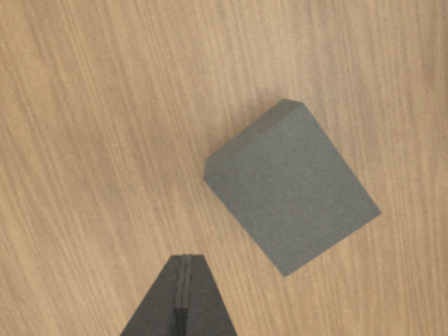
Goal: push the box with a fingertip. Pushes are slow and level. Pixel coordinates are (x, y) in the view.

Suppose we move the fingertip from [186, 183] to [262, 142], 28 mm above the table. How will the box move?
It slides, and turns clockwise by about 40° (seen from above).
